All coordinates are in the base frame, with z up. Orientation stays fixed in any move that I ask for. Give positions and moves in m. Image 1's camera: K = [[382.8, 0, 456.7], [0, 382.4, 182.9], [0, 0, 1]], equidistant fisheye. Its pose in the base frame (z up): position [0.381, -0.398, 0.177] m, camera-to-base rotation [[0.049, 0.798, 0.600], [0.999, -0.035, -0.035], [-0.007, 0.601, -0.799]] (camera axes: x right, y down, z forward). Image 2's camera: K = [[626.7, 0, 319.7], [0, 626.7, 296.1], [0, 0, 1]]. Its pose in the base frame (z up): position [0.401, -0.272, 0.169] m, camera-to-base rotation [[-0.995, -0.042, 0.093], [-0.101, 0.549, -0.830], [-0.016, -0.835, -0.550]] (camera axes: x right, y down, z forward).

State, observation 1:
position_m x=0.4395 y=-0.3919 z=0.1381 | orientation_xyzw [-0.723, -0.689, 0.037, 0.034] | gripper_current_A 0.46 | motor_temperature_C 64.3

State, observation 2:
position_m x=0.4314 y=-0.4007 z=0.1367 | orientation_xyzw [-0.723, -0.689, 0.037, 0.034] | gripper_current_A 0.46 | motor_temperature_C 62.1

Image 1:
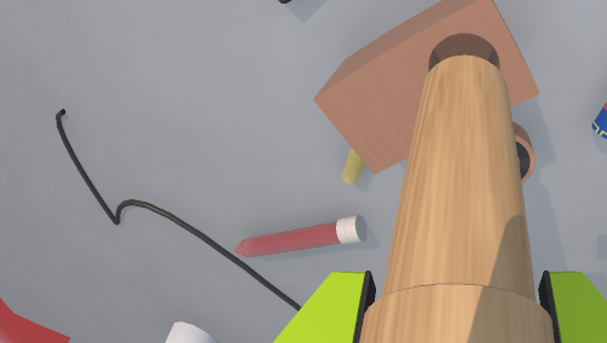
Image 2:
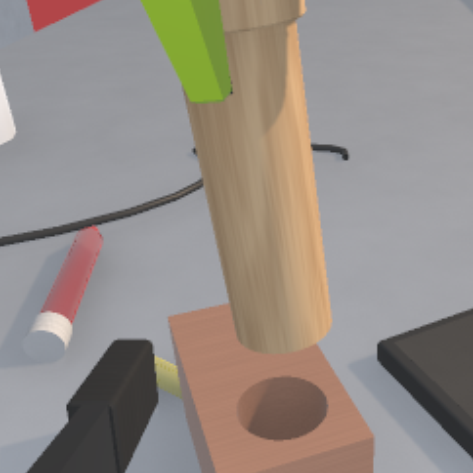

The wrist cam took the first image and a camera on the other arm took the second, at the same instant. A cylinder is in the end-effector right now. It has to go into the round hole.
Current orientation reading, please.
[-0.723, -0.689, 0.037, 0.034]
